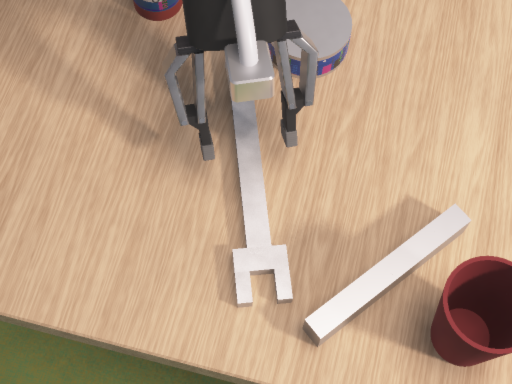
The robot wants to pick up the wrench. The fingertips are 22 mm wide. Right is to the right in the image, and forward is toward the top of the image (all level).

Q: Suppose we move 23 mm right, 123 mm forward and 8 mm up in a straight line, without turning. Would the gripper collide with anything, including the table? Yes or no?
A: No
